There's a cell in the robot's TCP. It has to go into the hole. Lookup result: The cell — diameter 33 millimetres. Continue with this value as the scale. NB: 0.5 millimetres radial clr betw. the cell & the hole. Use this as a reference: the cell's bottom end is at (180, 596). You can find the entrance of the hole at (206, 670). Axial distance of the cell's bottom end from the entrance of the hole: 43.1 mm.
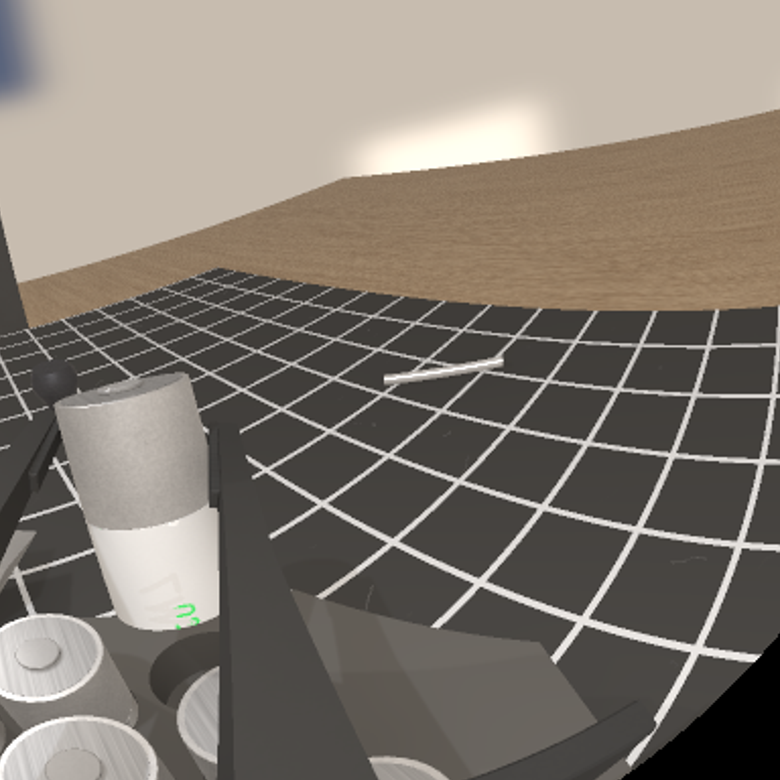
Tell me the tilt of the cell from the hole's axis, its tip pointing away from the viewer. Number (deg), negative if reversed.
-18
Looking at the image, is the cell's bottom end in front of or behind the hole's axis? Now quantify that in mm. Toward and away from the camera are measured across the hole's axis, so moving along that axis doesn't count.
in front, 1.2 mm
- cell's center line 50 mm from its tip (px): (132, 431)
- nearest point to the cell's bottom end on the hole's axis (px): (178, 594)
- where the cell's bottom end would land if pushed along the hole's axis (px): (208, 673)
